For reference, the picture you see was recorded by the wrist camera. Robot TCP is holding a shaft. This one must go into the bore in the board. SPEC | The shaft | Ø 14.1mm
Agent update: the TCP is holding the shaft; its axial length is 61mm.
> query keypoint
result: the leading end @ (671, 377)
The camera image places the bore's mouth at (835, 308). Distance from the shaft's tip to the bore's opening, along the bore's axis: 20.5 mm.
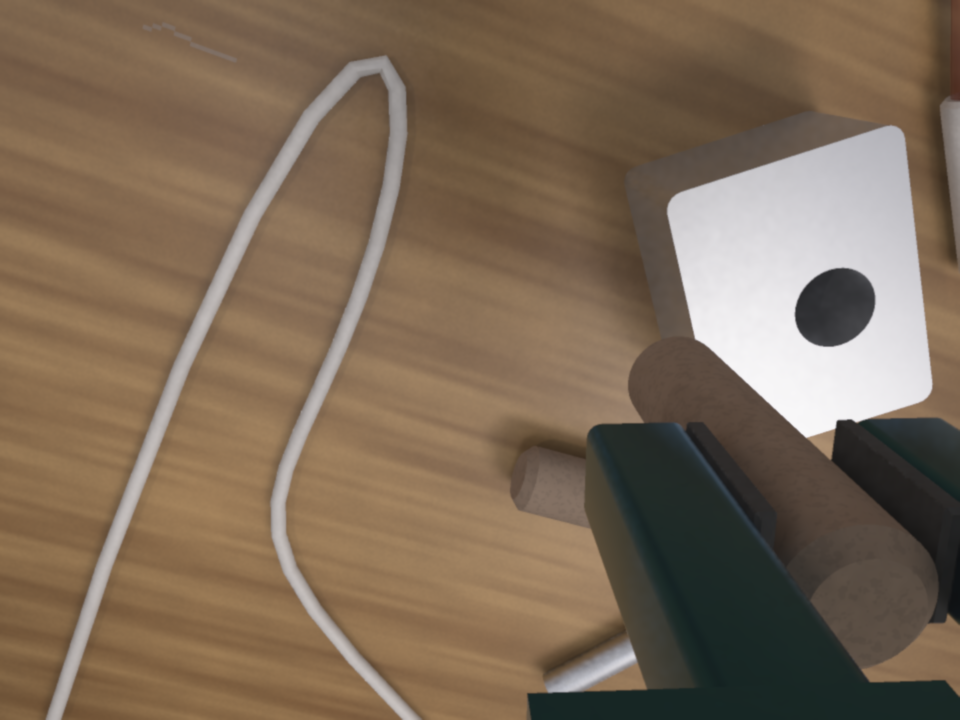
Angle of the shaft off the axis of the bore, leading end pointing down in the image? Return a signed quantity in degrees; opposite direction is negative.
+4
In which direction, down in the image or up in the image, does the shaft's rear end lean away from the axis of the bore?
up
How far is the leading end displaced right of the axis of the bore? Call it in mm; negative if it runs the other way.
-35.1
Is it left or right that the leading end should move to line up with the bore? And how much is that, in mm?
right, 35.1 mm
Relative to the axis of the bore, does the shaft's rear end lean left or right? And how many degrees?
left, 2 deg
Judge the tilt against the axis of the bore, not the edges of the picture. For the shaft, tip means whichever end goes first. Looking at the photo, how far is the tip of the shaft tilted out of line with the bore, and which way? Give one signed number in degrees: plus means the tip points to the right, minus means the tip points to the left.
2°
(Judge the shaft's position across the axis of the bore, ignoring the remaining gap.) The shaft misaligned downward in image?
Yes
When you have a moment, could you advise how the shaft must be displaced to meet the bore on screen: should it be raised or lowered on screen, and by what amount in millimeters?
Raised, 3.7 mm
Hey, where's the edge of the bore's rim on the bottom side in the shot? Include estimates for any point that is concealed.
(829, 347)
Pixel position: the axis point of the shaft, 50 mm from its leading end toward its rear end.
(809, 545)
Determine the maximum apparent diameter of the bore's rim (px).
87 px
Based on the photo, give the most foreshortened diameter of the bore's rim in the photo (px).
72 px
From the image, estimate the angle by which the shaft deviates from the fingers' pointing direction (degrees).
0 deg
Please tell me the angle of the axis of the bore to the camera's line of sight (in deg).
32 deg
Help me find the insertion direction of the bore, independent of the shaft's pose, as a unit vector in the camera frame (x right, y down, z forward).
[-0.08, -0.36, 0.93]
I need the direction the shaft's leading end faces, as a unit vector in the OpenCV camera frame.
[-0.04, -0.29, 0.95]
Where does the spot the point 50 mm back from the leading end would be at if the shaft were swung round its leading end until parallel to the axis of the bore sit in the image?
(825, 574)
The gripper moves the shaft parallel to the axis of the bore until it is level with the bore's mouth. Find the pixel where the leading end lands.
(636, 333)
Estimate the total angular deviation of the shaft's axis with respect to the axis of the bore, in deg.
4 deg
